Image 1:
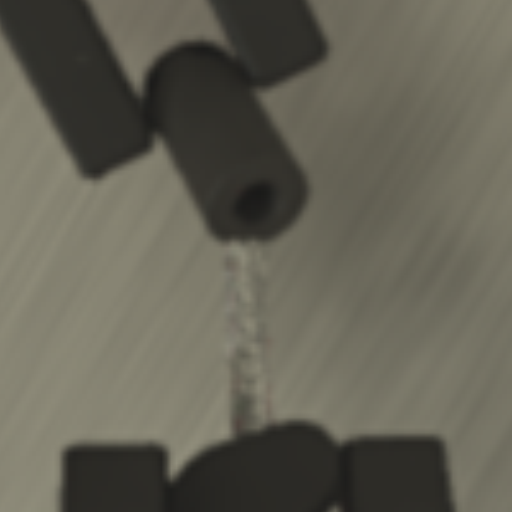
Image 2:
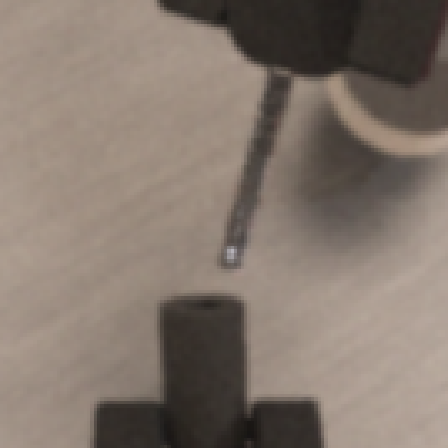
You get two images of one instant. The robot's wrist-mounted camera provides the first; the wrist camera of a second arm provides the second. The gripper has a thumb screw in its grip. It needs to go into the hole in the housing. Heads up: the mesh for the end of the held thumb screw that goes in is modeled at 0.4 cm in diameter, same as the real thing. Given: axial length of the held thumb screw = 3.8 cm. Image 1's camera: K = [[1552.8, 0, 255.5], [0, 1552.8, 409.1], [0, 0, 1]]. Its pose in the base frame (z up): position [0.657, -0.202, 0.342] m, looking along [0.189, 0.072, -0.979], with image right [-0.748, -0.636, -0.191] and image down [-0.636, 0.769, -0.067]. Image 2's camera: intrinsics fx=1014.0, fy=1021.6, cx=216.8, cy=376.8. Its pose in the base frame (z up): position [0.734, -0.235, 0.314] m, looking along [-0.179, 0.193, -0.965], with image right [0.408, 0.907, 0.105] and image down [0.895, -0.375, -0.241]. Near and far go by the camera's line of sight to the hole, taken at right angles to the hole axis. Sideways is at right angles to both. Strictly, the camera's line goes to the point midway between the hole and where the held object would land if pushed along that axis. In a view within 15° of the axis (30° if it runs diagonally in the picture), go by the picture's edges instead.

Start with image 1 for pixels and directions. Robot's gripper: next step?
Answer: Tilt the thumb screw's back end 16 degrees right and 7 degrees farther from the camera, pivoting on its tip. Shift the thumb screw 3.6 mm right and 0.6 mm closer to the camera. Then push it straight in.

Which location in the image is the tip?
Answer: (243, 251)

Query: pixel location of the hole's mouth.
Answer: (258, 205)

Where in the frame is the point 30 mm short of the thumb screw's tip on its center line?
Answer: (253, 473)

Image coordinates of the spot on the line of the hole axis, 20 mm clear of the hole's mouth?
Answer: (329, 332)

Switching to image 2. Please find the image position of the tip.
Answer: (227, 269)

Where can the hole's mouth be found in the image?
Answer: (201, 303)

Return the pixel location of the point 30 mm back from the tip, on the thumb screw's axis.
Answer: (291, 38)

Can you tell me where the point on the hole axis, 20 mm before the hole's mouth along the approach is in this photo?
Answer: (195, 149)

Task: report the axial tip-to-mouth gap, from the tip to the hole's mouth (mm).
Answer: 4.3 mm

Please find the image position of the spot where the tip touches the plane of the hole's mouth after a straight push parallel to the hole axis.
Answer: (228, 300)

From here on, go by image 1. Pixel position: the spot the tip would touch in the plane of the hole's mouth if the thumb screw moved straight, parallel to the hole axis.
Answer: (229, 226)

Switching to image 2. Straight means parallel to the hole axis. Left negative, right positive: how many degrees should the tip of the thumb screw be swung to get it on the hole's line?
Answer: 17°
